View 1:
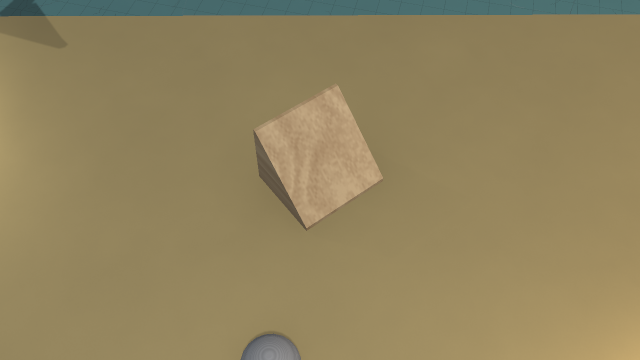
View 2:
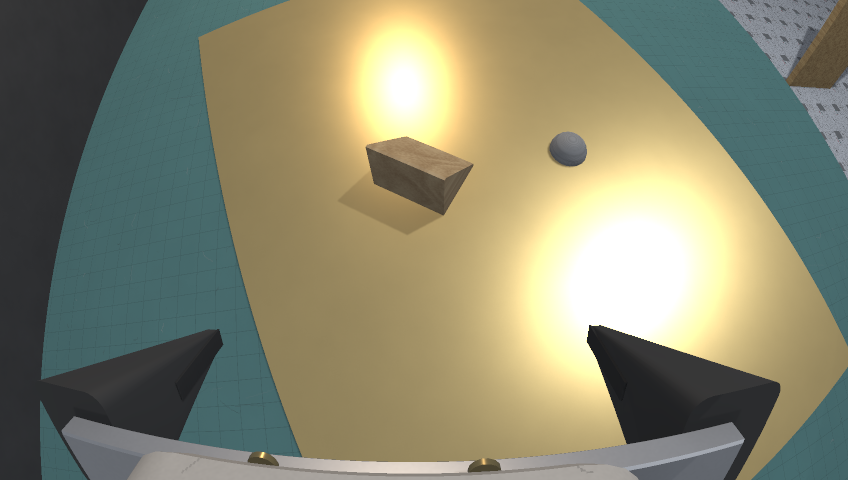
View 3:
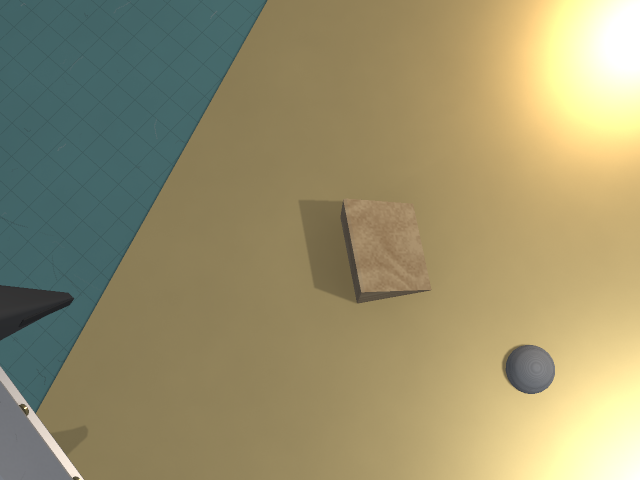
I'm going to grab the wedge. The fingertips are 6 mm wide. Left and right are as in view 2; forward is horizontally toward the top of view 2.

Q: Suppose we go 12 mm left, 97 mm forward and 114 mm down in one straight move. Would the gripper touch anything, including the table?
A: No.
